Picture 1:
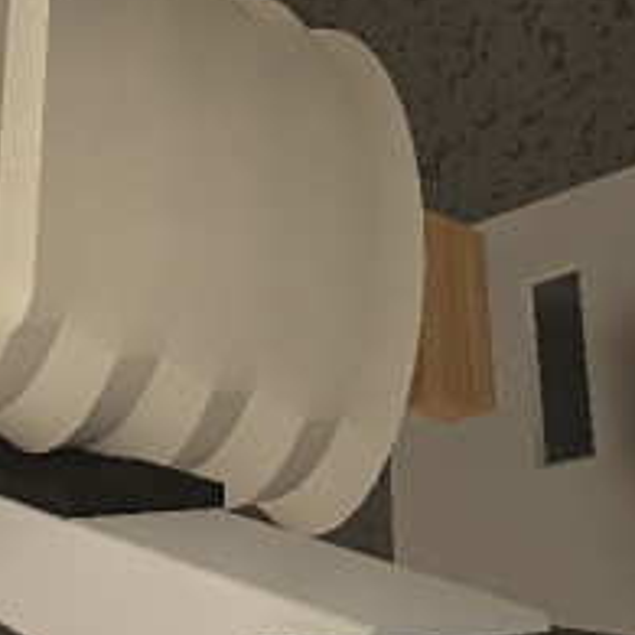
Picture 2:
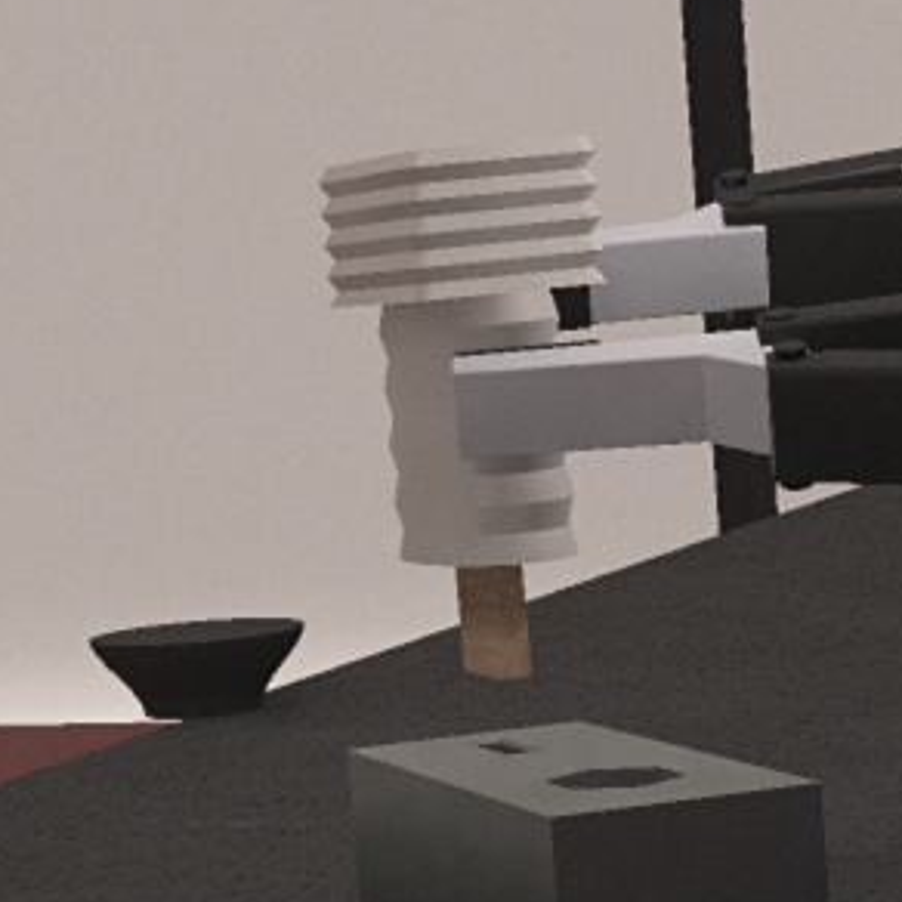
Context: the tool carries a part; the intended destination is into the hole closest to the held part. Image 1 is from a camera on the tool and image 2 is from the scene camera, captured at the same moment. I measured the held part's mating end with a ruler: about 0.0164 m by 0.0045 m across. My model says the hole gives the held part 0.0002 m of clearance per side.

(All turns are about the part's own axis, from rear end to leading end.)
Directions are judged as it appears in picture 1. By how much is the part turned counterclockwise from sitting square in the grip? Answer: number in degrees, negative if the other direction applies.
22
